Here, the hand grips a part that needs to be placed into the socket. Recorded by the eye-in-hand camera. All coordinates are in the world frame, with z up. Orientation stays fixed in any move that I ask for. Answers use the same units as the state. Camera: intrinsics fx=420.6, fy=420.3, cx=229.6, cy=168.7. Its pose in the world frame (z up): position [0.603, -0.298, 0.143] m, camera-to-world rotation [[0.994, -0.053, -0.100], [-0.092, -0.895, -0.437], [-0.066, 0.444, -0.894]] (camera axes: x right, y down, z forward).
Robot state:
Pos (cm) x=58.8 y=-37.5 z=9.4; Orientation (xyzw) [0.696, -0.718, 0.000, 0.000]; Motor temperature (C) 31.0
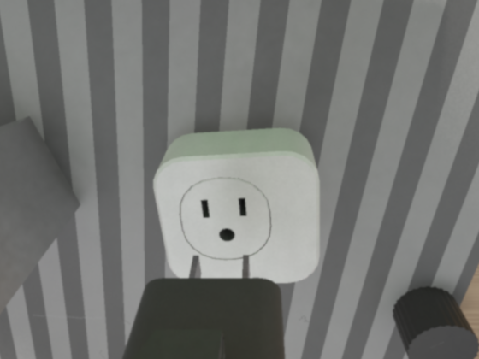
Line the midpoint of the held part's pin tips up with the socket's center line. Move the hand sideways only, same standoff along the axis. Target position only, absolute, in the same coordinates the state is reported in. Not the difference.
x=58.5 y=-38.0 z=9.4

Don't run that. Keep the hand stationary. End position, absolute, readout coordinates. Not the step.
x=58.8 y=-37.5 z=9.4
